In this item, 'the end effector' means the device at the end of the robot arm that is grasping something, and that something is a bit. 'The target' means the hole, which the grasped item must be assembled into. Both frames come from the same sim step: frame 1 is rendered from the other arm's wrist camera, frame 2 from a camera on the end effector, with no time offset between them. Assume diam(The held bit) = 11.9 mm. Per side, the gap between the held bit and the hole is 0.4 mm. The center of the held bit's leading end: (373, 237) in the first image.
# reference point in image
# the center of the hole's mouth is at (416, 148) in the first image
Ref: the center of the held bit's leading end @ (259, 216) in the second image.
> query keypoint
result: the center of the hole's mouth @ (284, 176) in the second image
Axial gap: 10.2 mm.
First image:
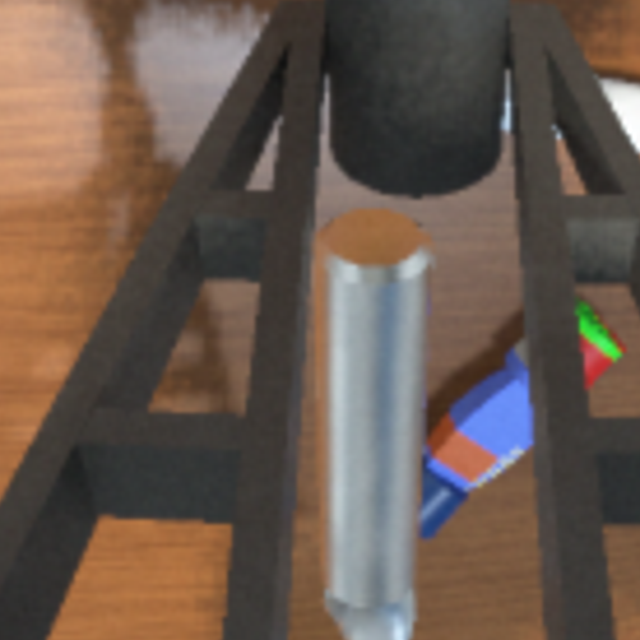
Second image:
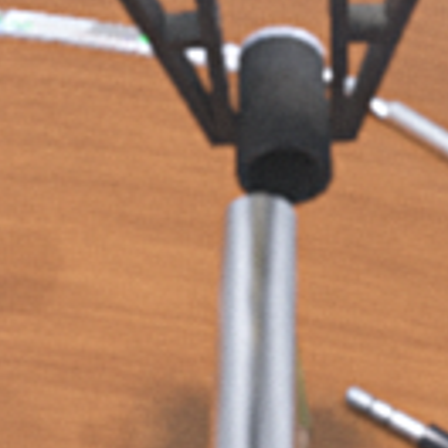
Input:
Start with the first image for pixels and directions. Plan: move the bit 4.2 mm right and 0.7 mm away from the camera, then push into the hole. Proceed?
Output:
Yes. It's already straight, so go ahead.
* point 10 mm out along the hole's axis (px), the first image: (416, 230)
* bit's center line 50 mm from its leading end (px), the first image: (369, 552)
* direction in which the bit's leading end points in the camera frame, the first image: [0.05, -0.86, -0.50]
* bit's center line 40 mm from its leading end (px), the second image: (253, 417)
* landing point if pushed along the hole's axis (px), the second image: (258, 174)
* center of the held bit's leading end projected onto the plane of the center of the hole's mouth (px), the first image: (372, 153)
